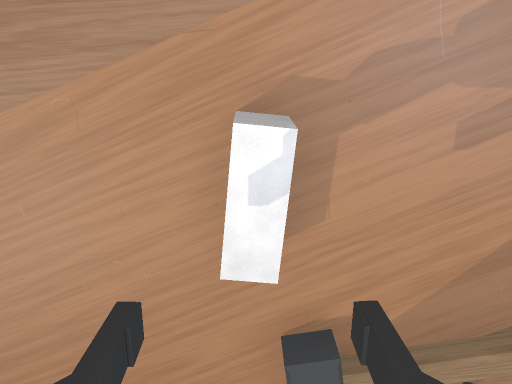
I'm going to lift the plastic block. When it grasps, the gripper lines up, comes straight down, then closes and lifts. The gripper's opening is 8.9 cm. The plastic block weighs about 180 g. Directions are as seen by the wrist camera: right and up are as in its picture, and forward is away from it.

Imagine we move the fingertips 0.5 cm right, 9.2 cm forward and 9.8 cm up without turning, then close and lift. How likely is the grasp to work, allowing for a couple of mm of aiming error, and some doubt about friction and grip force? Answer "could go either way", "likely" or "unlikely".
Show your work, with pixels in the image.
Open fingertips: (189, 124) and (327, 124)
Their height above the table: 2.0 cm
Way in: clear.
The fingers overlap it by 3.6 cm from their tips.
Width at the pads: 3.6 cm
Once gripped, the pads press on it head-on.
Weight: about 180 g
Center of mass: (255, 193), 4.6 cm horizontally from the middle of where it's gripped
The pads can hold that.
Answer: likely

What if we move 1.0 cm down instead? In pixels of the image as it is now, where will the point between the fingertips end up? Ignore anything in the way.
(248, 341)

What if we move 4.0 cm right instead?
(340, 319)

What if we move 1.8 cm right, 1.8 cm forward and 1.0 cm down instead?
(287, 328)

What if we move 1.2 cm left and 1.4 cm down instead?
(219, 353)
